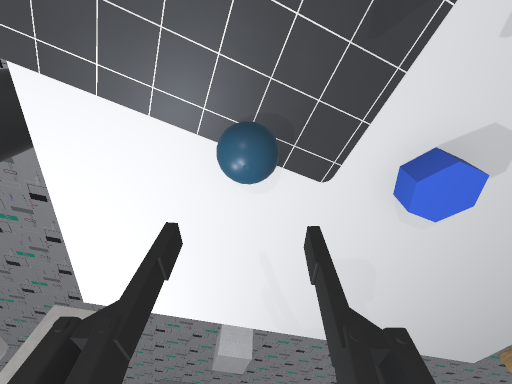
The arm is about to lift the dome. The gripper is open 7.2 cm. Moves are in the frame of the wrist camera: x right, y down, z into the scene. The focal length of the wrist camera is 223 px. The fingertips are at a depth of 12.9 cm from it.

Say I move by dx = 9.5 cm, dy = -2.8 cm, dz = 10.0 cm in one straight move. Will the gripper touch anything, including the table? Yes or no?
No

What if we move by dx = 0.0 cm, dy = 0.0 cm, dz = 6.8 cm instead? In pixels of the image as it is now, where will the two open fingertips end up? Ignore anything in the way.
(206, 219) and (288, 221)

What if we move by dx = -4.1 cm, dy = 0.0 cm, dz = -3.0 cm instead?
(66, 246) and (228, 250)

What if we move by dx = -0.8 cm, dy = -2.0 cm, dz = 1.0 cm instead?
(173, 197) and (288, 200)

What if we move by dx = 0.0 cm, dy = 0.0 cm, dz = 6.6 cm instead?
(206, 219) and (288, 221)
